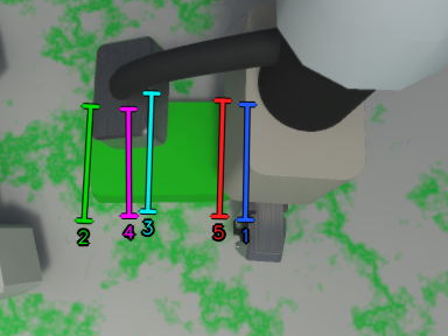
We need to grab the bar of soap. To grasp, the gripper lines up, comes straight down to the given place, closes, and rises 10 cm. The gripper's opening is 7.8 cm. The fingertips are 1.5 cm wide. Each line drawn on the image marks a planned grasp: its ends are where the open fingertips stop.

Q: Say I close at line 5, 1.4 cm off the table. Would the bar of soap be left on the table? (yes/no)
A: no
